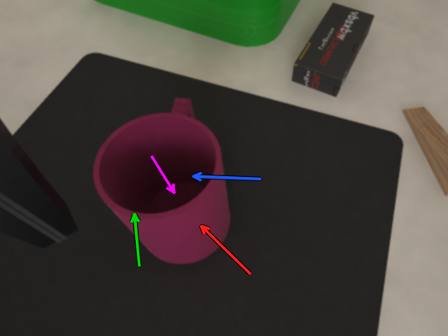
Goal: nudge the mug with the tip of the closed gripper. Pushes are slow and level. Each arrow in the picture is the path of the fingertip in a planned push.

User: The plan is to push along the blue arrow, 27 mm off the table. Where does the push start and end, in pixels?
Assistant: From (260, 178) to (193, 176)

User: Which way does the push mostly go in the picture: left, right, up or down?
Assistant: left

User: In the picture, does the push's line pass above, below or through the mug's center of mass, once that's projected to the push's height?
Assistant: Above it

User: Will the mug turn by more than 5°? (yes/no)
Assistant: yes
